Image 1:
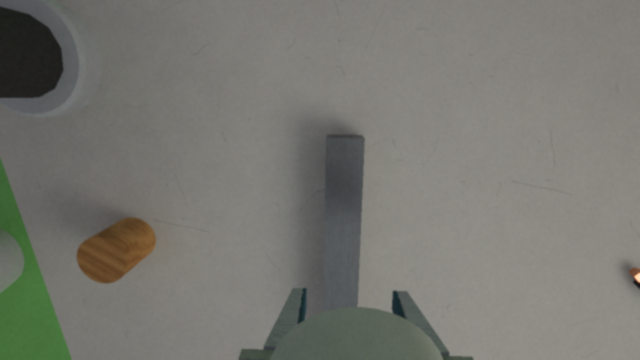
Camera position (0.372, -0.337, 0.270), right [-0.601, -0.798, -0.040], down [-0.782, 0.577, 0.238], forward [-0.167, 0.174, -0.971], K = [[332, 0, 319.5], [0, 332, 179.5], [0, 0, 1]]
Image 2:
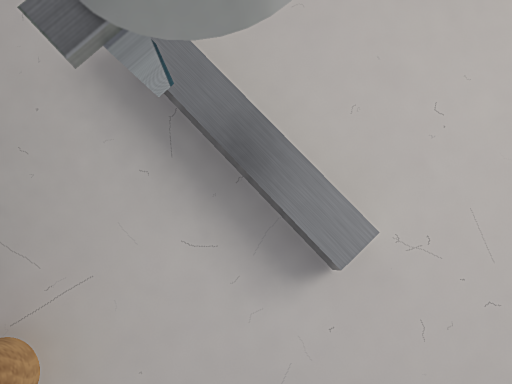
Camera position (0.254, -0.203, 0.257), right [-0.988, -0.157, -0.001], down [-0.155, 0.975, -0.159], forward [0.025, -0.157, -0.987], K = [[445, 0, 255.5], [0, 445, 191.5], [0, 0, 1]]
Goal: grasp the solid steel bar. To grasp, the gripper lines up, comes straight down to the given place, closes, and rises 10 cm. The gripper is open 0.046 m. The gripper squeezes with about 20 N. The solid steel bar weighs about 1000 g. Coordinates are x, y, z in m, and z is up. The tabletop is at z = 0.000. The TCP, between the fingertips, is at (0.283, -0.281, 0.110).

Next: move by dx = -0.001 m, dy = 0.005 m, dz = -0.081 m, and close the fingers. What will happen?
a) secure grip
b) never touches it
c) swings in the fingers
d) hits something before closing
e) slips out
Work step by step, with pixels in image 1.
Open fingertips: (310, 241) and (370, 242)
Their height above the table: 0.030 m
Way in: clear.
Between the pads: nothing. They close 0.004 m short of it.
Answer: b
